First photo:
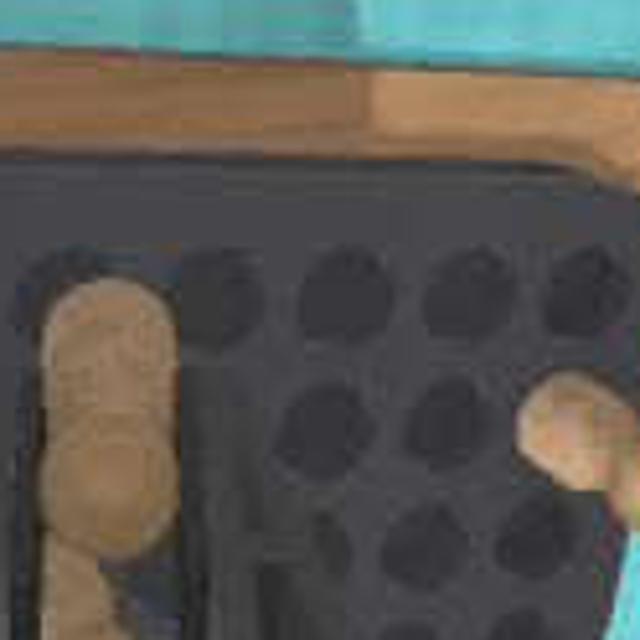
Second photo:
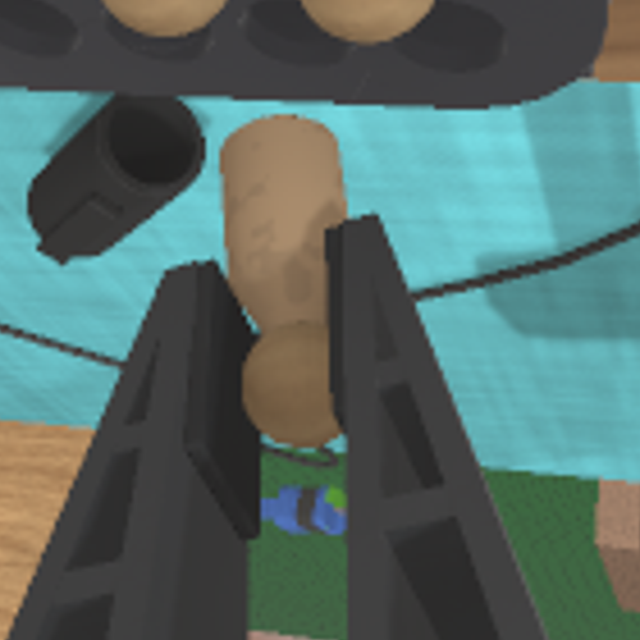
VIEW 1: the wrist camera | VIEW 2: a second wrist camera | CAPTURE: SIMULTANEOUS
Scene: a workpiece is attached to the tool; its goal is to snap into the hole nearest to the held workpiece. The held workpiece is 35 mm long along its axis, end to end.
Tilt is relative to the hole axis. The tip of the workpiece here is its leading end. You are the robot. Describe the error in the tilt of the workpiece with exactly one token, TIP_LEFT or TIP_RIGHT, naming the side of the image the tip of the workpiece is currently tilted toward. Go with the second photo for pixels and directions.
TIP_LEFT
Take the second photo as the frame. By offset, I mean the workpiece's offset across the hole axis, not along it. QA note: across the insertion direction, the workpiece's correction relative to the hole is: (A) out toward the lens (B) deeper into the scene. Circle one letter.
A
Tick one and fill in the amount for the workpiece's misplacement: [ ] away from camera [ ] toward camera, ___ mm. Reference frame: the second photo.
Away from camera, 1.7 mm
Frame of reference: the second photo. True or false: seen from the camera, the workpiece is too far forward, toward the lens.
False
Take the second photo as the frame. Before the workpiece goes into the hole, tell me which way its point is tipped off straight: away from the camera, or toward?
Away
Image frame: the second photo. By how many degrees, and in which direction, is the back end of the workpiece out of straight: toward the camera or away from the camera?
11°, toward the camera
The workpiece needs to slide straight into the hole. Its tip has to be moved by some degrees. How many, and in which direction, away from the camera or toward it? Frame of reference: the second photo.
11 degrees, toward the camera.
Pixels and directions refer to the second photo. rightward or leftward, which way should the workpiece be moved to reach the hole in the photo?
leftward
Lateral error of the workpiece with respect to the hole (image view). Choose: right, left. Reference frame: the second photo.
Right
